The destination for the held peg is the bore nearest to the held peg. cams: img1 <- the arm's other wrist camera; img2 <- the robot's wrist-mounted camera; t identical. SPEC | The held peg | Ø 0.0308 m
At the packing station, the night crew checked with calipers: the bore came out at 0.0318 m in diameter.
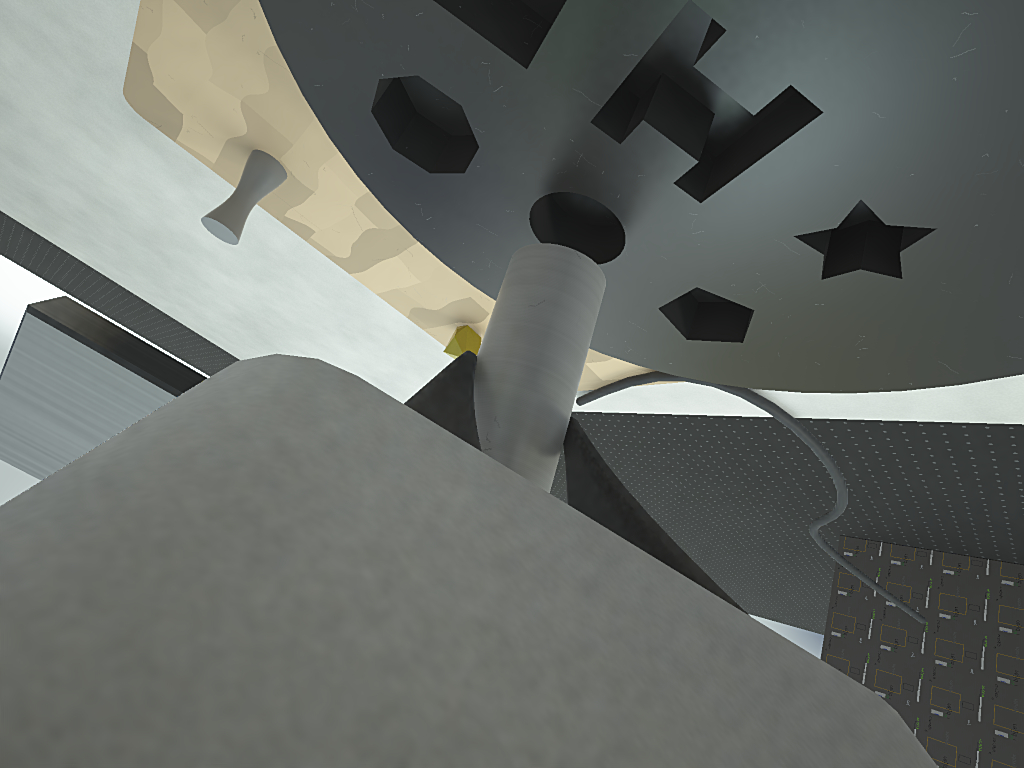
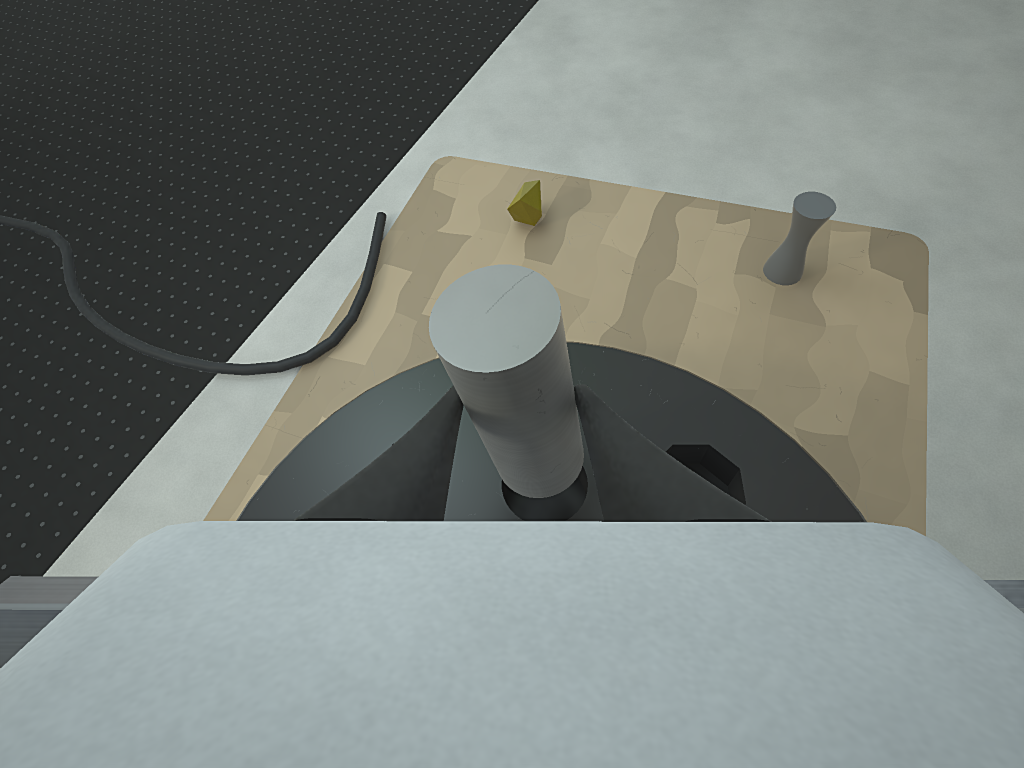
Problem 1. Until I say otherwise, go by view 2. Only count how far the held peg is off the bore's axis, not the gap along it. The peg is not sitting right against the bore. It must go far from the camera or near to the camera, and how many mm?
Near to the camera, by 4.5 mm.

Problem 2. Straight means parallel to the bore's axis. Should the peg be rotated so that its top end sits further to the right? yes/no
yes

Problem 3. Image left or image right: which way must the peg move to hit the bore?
Image right
